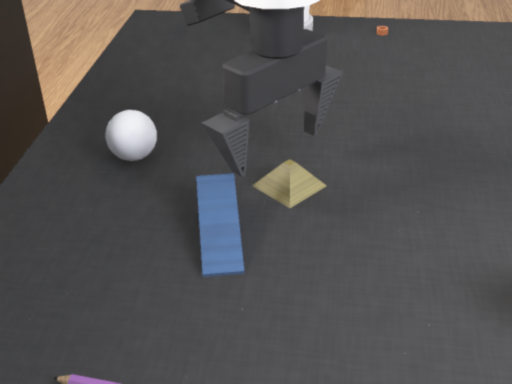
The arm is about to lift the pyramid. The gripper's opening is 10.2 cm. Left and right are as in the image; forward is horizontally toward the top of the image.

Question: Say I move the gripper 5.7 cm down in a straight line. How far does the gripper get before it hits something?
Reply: About 0.7 cm
